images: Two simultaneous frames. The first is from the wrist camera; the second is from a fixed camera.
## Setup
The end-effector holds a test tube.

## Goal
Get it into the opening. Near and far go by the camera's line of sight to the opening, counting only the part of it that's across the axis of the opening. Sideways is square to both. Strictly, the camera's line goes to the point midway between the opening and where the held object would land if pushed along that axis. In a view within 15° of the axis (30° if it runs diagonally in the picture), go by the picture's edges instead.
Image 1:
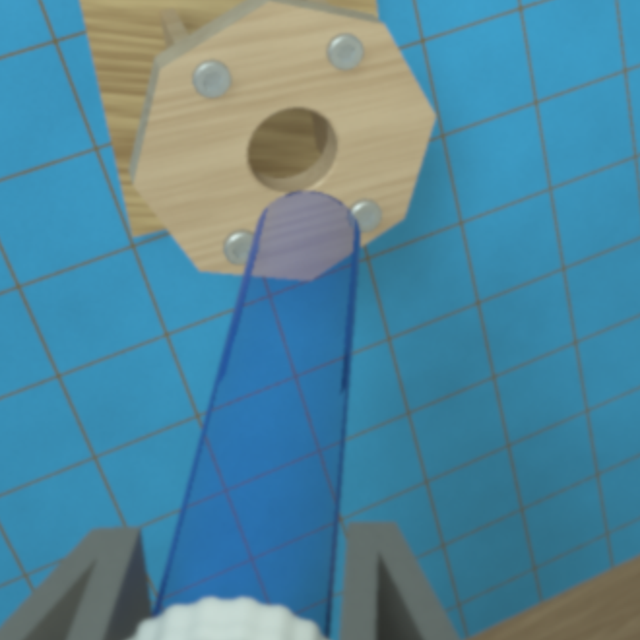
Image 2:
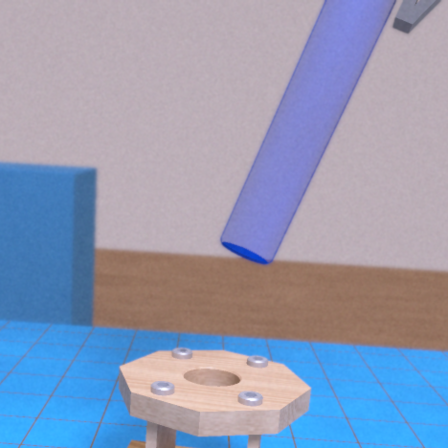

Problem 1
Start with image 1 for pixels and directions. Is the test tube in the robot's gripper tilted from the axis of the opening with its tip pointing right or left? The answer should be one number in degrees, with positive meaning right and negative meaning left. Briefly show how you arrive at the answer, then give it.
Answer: Tip at (308, 234)
50 mm back along its center line: (268, 467)
If it were straight, that would be at (427, 446)
The difference has a component of 146.9 px left
At about 9.62 px/mm, that's 146.9 / 9.62 = 15.3 mm
Its back end leans asin(15.3 / 50) = 18° that way, so its tip points right
So: 18
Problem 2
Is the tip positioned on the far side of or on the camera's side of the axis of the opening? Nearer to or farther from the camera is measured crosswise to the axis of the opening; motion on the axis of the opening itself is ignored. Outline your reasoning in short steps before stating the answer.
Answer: Image 1: tip at (308, 234), opening at (294, 152)
Image 2: tip at (244, 253), opening at (211, 376)
Let g be the gap along the axis, d the offset away from image 1's camera, and s the offset to the right in image 1
s ≈ -4.8 mm
In image 1 it looks 11.5 mm out along the axis: 0.46 g + 0.89 d + 0.02 s = 11.5
In image 2 it looks 33.9 mm out along the axis: 0.95 g + 0.31 d - 0.08 s = 33.9
Solving: g = 37.3 mm, d = -6.3 mm
So: Camera's side
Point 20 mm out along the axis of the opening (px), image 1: (323, 199)
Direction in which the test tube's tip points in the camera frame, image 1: [-0.03, -0.38, 0.92]
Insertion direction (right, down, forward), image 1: [-0.36, -0.36, 0.86]
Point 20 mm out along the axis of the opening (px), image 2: (217, 309)
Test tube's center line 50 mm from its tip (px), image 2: (328, 69)
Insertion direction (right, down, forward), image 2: [-0.06, 0.96, 0.28]
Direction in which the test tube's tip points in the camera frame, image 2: [-0.38, 0.86, 0.34]
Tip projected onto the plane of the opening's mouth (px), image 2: (233, 383)
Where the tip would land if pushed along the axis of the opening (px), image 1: (254, 138)
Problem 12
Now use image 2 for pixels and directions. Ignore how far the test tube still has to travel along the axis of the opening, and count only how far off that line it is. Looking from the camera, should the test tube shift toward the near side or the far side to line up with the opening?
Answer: Far side
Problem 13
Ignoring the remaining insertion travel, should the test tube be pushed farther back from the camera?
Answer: Yes.
